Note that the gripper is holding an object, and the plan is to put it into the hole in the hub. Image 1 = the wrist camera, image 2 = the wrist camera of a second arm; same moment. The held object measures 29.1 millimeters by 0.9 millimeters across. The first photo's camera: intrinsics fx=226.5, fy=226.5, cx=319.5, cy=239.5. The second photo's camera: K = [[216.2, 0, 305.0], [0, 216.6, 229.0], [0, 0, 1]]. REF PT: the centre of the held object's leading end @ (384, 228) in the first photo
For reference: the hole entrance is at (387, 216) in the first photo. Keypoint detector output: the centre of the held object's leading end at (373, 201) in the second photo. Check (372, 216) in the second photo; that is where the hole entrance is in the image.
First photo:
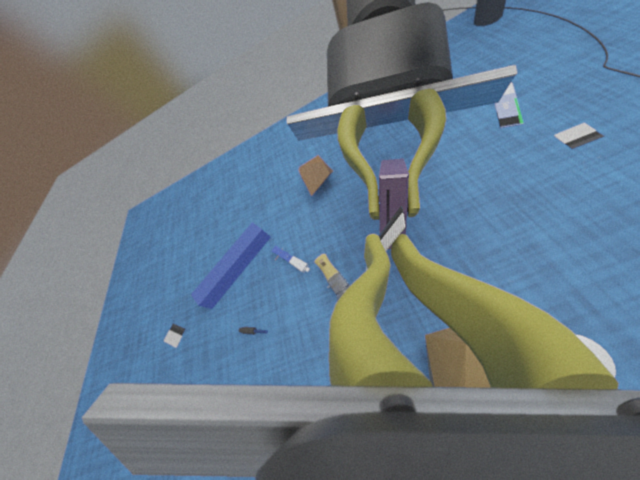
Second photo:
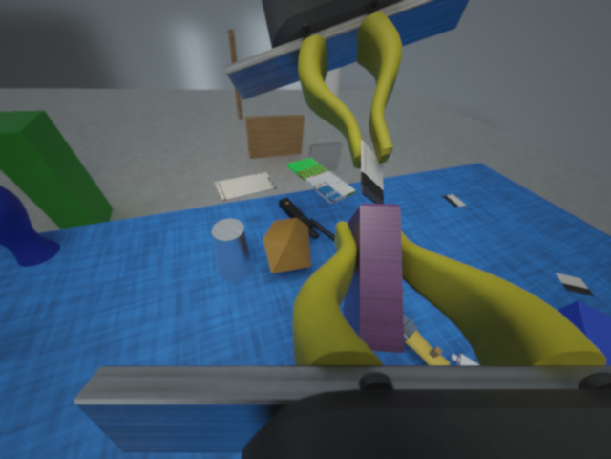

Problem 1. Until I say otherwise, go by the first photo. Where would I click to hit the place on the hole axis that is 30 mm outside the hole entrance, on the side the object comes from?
(387, 242)
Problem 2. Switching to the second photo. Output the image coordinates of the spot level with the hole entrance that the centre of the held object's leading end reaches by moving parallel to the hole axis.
(373, 217)
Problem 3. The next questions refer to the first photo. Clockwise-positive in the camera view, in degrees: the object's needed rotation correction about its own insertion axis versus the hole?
-33°
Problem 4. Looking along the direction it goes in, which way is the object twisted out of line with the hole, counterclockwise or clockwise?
It's twisted 33° clockwise out of line.
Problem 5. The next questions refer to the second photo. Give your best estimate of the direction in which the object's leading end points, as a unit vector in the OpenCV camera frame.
[-0.04, 0.99, -0.15]
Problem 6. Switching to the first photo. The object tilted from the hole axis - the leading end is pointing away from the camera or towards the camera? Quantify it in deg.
0 deg
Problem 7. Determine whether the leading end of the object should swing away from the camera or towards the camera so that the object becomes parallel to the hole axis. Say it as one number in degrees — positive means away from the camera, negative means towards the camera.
0
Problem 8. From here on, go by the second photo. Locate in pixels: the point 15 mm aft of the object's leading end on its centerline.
(373, 172)
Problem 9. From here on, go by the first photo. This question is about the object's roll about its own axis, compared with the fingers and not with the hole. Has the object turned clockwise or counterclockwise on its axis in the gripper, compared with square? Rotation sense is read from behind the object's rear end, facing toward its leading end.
Clockwise
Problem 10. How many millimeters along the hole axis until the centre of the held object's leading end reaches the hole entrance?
8.0 mm
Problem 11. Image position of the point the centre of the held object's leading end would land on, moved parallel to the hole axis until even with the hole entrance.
(384, 222)
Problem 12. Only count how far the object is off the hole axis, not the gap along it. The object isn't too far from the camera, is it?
Yes, it is.
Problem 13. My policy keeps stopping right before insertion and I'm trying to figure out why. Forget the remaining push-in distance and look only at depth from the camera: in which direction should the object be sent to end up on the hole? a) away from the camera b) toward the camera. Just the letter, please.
b
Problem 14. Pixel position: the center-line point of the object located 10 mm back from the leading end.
(384, 236)
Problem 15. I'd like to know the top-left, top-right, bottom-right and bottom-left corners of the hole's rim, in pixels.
(386, 190), (389, 190), (389, 240), (386, 240)
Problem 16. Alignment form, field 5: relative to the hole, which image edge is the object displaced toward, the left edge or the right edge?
Left edge
